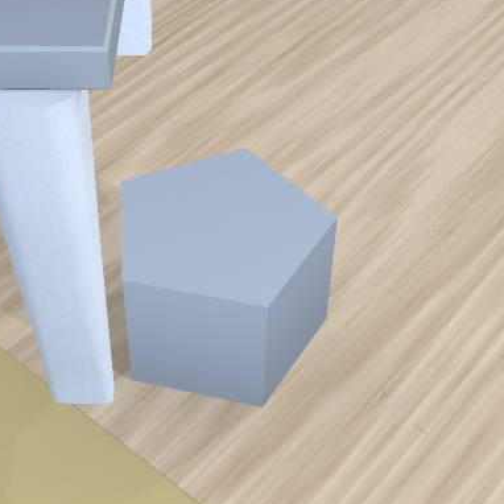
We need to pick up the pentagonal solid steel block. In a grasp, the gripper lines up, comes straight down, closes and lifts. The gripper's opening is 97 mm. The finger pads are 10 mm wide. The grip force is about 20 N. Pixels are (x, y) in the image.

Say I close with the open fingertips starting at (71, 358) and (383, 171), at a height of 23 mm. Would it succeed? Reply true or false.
true
